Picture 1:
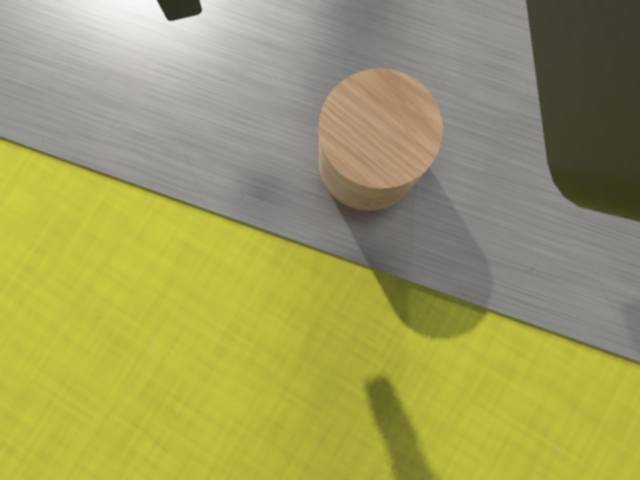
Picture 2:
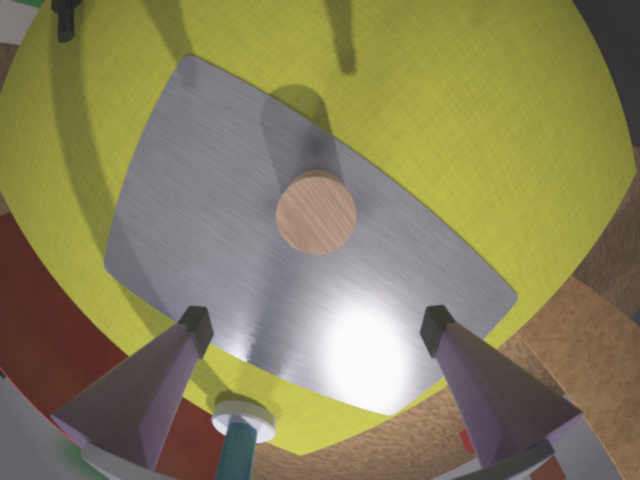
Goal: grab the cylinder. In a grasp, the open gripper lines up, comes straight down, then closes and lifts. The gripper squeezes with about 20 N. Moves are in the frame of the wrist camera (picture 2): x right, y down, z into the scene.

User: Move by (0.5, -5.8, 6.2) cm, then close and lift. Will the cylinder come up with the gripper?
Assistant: Yes

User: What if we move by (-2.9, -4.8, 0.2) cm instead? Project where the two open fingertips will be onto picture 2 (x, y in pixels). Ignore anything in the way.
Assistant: (160, 219) and (363, 216)

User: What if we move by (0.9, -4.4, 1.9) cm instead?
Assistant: (237, 228) and (426, 228)

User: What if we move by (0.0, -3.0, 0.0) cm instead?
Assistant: (207, 258) and (425, 257)

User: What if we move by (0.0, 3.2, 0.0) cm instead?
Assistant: (218, 379) and (415, 378)
